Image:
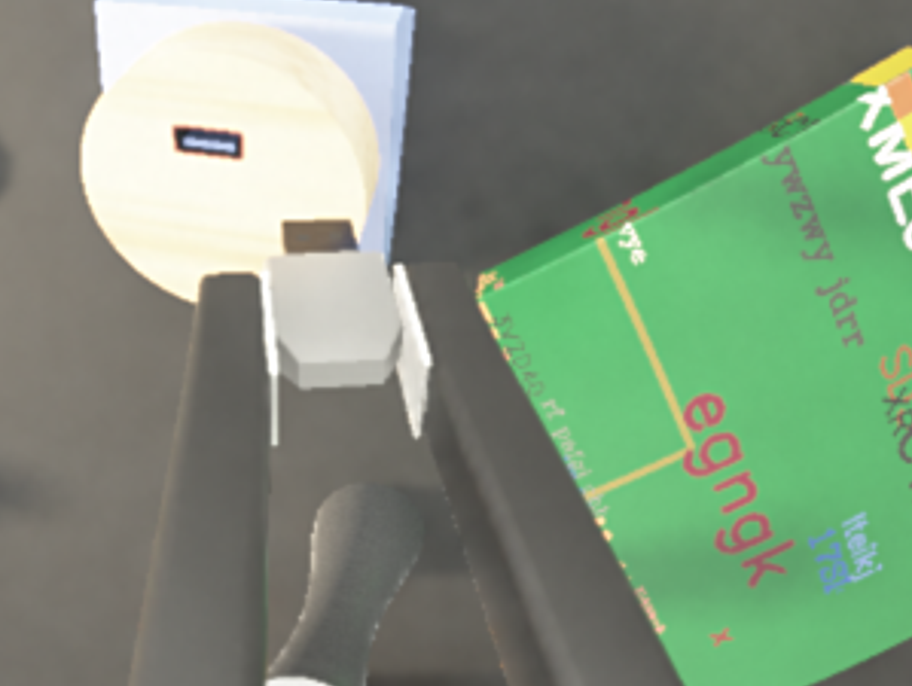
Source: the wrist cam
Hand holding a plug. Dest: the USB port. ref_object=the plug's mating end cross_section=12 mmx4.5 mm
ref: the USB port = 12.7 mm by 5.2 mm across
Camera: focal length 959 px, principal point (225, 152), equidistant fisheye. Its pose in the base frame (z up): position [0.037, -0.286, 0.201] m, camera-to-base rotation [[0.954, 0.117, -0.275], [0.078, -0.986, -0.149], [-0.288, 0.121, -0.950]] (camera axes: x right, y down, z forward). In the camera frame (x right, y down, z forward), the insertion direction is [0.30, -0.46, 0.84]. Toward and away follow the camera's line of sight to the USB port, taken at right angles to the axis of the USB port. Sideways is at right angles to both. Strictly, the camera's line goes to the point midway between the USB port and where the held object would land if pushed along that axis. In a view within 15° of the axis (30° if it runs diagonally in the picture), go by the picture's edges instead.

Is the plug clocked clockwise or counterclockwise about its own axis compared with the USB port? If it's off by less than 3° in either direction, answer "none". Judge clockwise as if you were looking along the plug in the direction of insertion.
none

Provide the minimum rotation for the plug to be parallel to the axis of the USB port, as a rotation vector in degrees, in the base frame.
[0, -17, -7]

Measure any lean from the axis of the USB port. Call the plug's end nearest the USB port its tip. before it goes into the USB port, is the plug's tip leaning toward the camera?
no

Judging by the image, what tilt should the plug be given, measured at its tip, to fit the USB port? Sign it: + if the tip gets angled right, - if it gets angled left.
17°

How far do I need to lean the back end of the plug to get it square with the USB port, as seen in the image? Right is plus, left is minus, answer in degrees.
-17°

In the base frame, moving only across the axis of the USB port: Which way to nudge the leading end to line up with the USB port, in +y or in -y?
+y

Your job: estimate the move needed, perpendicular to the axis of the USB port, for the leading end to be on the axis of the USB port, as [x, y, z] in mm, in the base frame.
[-21.9, 8.3, 3.1]
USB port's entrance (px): (208, 142)
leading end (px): (315, 229)
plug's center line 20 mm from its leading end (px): (329, 301)
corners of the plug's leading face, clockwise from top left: (280, 219), (351, 216), (350, 238), (280, 241)
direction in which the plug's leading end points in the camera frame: [-0.02, -0.48, 0.88]
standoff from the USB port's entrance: 10 mm
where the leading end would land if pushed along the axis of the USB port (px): (327, 200)
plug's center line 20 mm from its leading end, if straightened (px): (286, 298)
